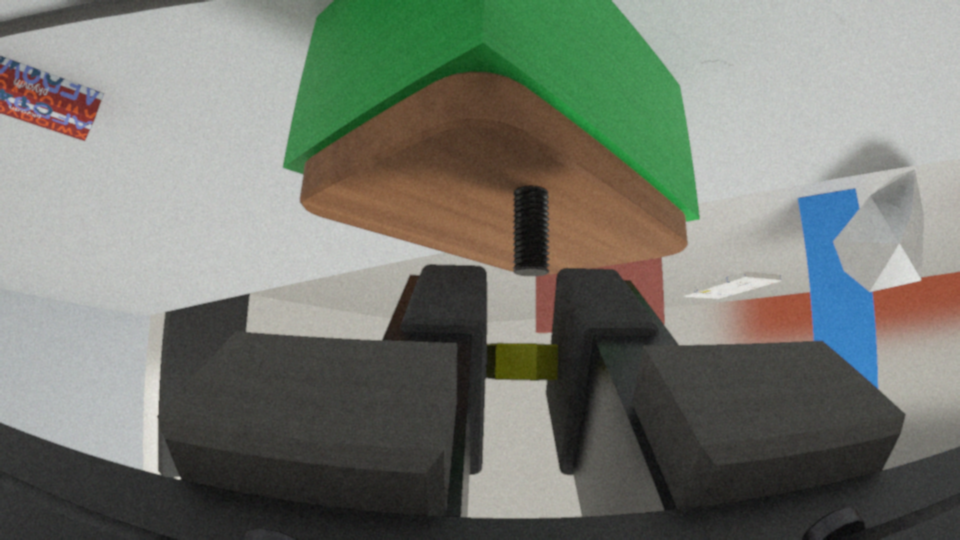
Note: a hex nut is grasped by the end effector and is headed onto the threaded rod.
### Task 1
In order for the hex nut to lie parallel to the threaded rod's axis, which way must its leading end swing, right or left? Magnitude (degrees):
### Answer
0 deg
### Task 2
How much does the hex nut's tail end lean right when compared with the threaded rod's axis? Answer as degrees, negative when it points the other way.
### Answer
0
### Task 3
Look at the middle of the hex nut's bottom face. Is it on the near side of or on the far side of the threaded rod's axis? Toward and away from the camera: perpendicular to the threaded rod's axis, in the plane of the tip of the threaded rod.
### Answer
near side
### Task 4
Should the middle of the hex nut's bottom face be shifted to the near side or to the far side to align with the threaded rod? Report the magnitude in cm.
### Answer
0.42 cm to the far side
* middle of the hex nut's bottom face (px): [521, 344]
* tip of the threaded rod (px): [531, 272]
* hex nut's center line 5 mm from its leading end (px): [520, 378]
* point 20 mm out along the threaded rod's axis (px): [529, 401]
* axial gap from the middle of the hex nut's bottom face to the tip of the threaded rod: 1.16 cm
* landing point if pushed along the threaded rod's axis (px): [522, 266]
